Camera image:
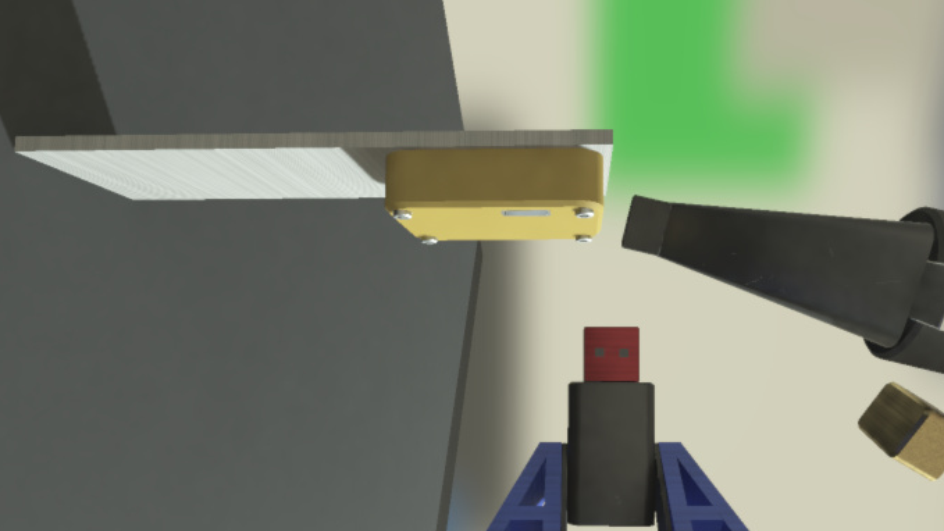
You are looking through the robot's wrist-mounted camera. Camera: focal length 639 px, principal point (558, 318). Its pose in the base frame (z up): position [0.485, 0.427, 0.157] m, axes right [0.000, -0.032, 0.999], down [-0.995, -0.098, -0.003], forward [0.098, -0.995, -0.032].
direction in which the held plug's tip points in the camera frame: [0.01, -0.99, 0.11]
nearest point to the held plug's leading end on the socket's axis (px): (525, 338)
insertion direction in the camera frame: [0.00, -1.00, 0.10]
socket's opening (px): (526, 213)
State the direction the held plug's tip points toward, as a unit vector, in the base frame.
[1.00, -0.02, 0.01]
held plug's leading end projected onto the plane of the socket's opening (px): (609, 170)
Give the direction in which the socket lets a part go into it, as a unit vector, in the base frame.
[1.00, 0.00, 0.00]
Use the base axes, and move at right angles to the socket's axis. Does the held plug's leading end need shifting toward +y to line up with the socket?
no
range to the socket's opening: 18.4 cm
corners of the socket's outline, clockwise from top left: (503, 211), (547, 210), (548, 215), (505, 215)
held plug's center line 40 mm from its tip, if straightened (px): (612, 513)
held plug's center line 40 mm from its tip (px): (610, 514)
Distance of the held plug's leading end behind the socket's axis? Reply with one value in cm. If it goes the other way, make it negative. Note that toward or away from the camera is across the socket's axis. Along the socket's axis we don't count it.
-3.7
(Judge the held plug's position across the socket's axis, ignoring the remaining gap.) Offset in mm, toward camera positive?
37 mm
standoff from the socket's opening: 3.6 cm
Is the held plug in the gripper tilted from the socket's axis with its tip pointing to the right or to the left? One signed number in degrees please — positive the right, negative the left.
1
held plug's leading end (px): (610, 327)
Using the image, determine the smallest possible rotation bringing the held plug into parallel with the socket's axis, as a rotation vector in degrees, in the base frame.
[0, 1, 1]
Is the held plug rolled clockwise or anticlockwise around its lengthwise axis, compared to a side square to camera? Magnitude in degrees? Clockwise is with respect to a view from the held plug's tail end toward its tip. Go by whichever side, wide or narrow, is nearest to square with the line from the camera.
clockwise, 3°
